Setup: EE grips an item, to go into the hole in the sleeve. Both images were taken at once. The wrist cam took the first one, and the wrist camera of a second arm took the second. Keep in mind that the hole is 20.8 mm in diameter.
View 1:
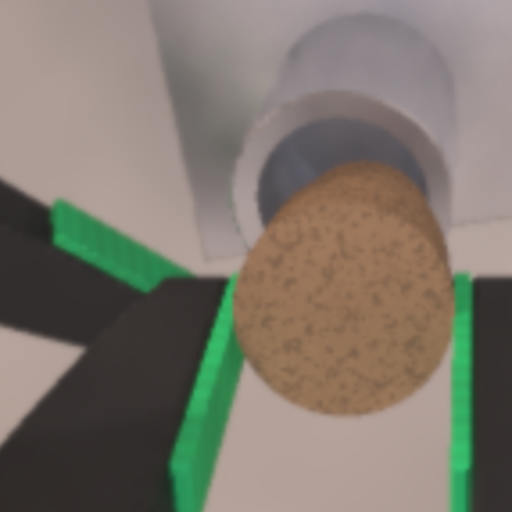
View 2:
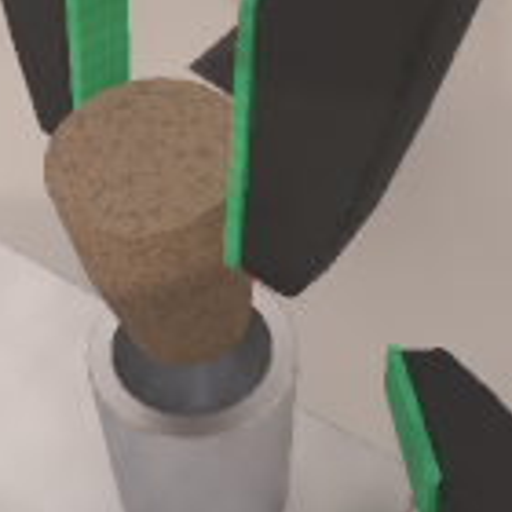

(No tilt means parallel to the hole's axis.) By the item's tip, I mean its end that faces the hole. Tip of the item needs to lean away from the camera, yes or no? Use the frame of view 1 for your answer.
No
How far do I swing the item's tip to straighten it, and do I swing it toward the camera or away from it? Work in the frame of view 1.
7°, toward the camera
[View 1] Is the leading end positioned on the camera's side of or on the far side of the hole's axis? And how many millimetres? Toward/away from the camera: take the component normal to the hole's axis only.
Far side, 1.8 mm
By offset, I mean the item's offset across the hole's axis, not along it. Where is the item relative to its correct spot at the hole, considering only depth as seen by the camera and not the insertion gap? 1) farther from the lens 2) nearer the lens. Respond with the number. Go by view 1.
1
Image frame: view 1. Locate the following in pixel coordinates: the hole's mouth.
(342, 199)
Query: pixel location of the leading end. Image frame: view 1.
(364, 226)
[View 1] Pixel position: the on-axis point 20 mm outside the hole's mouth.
(326, 268)
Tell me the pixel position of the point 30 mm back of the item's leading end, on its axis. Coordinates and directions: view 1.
(344, 308)
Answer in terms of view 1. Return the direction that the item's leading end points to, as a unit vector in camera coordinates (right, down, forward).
[-0.01, -0.20, 0.98]
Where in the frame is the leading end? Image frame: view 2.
(188, 311)
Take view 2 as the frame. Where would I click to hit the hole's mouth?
(191, 347)
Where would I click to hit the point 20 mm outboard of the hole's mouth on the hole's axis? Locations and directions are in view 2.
(183, 243)
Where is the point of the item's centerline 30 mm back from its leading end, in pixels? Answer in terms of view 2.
(146, 156)
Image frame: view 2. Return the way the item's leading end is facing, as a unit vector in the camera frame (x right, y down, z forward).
[0.12, 0.58, 0.81]
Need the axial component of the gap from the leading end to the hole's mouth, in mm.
2.6 mm
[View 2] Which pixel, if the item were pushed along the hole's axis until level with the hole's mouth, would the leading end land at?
(189, 324)
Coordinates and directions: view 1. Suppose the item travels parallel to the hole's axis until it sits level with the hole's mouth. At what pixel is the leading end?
(366, 218)
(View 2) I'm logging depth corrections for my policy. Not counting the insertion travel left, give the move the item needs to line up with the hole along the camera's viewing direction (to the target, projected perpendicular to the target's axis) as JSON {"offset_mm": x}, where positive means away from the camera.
{"offset_mm": -3.7}
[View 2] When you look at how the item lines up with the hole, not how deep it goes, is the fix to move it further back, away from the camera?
No
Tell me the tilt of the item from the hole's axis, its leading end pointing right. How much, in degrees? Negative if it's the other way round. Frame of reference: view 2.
6
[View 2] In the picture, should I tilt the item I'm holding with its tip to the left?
Yes
